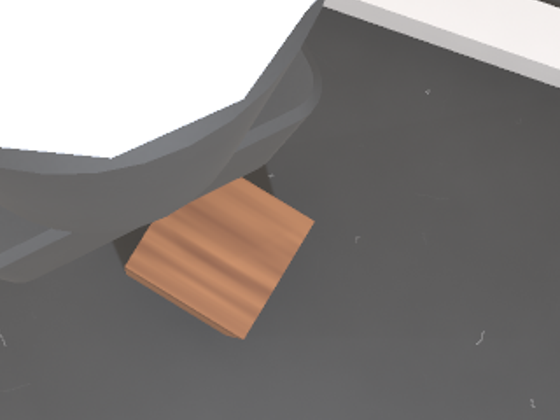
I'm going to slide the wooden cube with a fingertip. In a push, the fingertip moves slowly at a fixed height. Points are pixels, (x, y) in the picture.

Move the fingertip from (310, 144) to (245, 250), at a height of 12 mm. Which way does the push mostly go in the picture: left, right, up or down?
down

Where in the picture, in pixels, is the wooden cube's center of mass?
(212, 250)

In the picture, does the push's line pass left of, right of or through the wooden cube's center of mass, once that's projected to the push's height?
Right of it

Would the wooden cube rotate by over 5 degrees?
Yes.
